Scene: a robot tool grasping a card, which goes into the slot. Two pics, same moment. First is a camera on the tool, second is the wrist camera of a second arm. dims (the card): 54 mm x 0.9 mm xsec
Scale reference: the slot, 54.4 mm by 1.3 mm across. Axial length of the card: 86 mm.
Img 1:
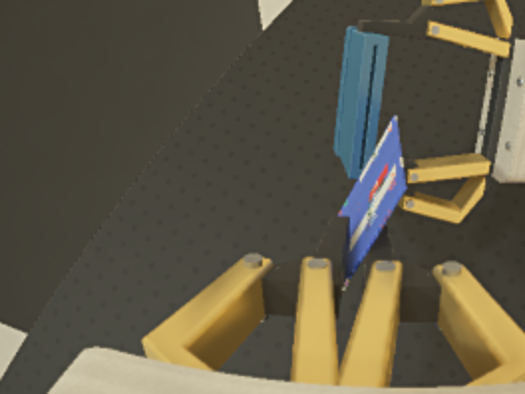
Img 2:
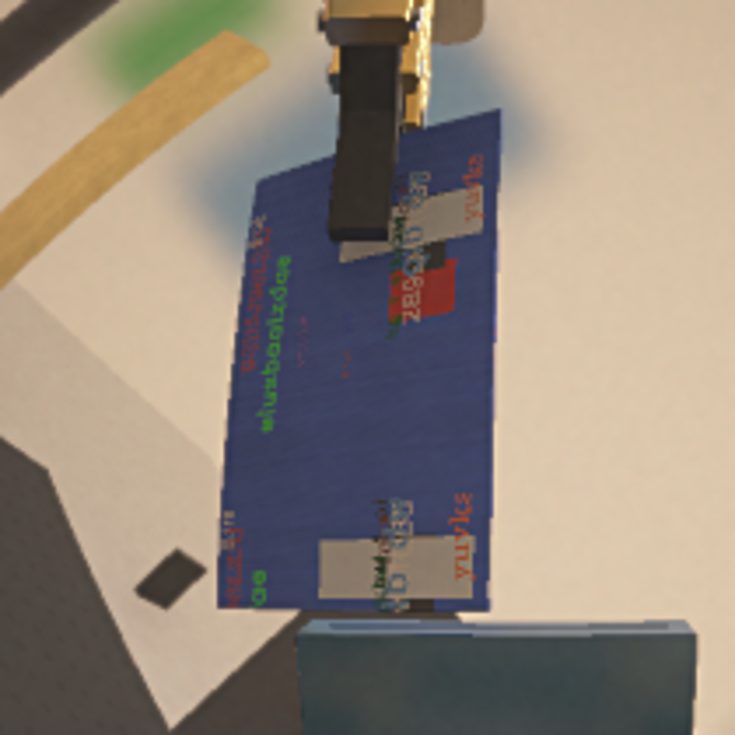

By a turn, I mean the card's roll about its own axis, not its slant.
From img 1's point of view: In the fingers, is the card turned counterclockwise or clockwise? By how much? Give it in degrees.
clockwise, 27°
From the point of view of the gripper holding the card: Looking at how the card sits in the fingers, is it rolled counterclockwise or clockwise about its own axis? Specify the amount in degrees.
clockwise, 27°
